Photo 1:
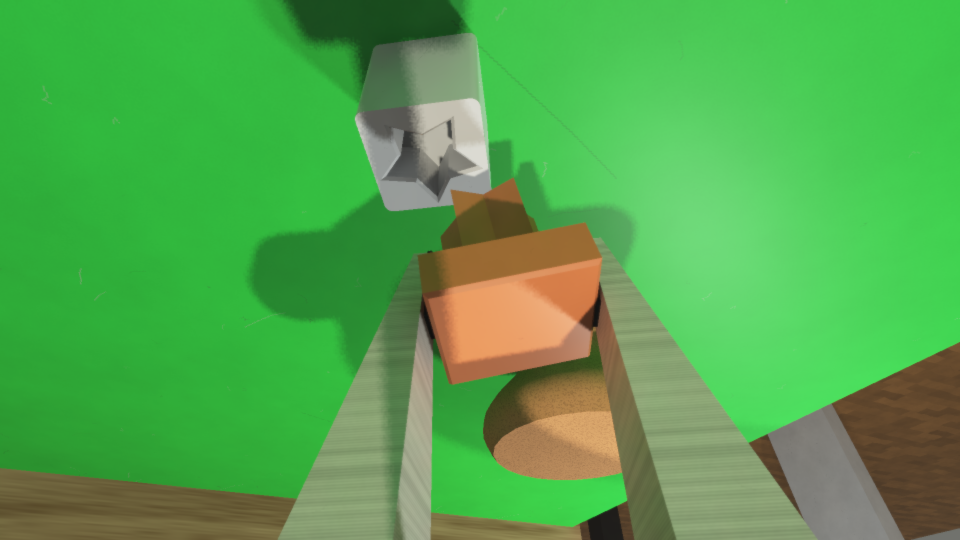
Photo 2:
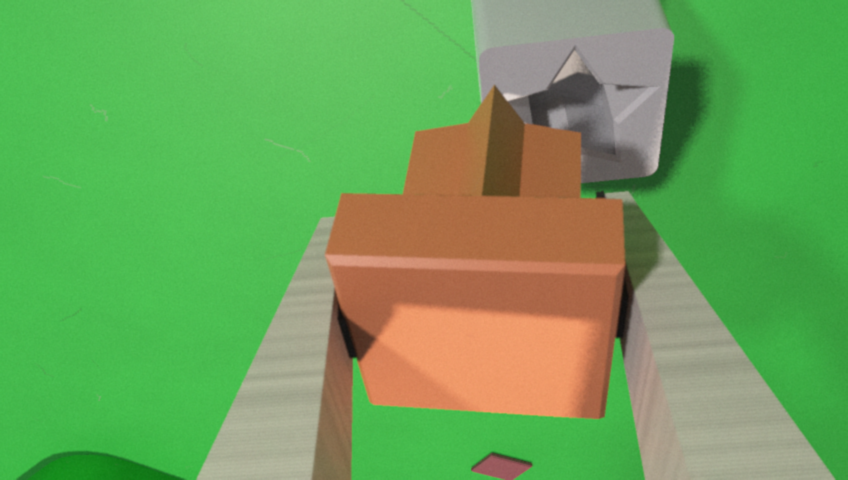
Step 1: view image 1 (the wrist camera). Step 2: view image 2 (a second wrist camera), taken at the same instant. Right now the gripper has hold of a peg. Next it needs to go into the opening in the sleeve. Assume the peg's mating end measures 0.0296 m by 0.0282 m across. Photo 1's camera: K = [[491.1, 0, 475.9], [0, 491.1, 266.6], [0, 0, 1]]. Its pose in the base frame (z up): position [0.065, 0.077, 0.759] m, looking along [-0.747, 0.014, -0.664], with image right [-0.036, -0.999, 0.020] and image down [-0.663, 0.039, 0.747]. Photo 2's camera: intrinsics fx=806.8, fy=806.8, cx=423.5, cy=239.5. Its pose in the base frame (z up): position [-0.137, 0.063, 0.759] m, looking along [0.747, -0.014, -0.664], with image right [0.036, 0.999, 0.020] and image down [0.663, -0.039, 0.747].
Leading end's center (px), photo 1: (485, 216)
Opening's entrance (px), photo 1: (428, 160)
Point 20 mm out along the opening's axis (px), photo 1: (425, 202)
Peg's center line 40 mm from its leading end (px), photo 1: (515, 321)
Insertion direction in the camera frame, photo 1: [-0.02, -0.75, 0.66]
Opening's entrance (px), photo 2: (574, 117)
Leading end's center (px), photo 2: (497, 151)
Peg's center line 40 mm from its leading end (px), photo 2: (479, 332)
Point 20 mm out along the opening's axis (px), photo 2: (589, 185)
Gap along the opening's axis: 1.8 cm
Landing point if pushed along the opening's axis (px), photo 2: (490, 89)
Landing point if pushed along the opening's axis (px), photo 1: (484, 178)
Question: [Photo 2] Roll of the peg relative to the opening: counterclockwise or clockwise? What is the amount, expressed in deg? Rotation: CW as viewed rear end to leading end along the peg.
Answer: Clockwise, 1 degree
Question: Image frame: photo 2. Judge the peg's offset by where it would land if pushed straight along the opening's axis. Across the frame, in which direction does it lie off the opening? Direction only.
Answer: left
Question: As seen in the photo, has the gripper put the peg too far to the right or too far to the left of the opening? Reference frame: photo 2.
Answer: It has put it too far to the left.
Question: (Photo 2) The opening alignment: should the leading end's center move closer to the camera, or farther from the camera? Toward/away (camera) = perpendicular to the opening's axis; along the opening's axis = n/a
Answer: Farther
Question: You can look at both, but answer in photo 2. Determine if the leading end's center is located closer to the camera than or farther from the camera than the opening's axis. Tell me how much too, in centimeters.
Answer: Closer, 1.1 cm
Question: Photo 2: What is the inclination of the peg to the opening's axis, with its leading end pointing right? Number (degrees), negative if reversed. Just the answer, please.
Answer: 9
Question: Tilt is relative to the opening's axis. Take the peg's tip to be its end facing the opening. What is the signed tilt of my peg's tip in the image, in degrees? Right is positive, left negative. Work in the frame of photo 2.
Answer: 9°
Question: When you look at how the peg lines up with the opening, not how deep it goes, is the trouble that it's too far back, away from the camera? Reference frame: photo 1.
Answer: Yes
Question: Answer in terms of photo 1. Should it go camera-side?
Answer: Yes.
